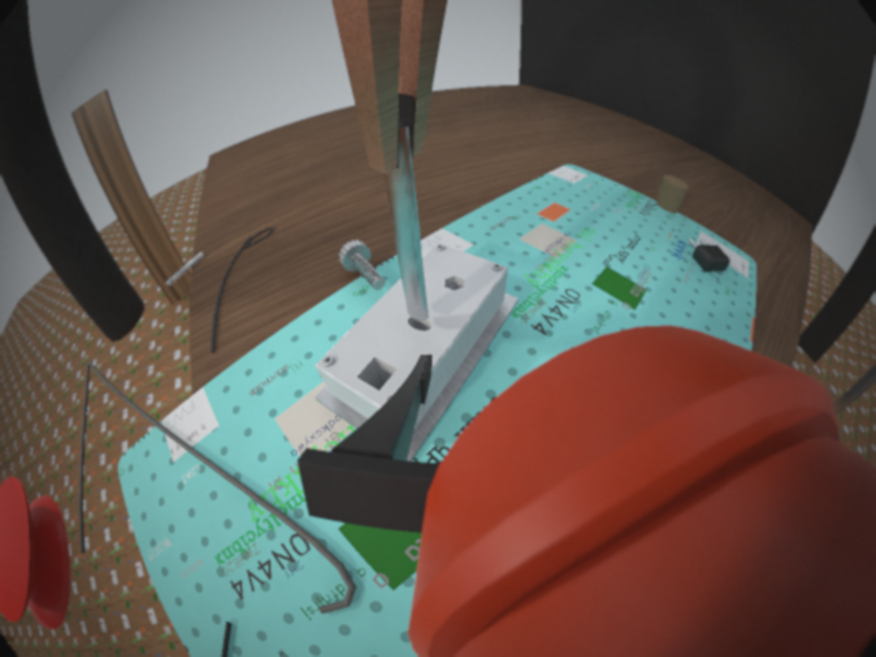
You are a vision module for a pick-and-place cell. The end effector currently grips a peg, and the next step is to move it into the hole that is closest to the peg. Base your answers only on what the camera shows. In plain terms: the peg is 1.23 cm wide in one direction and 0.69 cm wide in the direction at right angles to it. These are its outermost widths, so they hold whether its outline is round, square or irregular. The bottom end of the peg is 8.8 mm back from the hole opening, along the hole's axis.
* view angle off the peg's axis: 42°
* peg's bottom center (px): [417, 313]

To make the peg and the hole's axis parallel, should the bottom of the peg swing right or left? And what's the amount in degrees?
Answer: left, 1°

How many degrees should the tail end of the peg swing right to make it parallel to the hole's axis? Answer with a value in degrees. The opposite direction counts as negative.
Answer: 1
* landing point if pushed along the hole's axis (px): [419, 325]
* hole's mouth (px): [419, 323]
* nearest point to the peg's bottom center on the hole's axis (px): [417, 311]
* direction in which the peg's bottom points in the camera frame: [0.05, 0.62, 0.78]

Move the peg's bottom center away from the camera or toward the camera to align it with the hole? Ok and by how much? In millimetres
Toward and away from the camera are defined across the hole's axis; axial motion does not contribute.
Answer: away, 1.4 mm
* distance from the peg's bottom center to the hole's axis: 1.4 mm
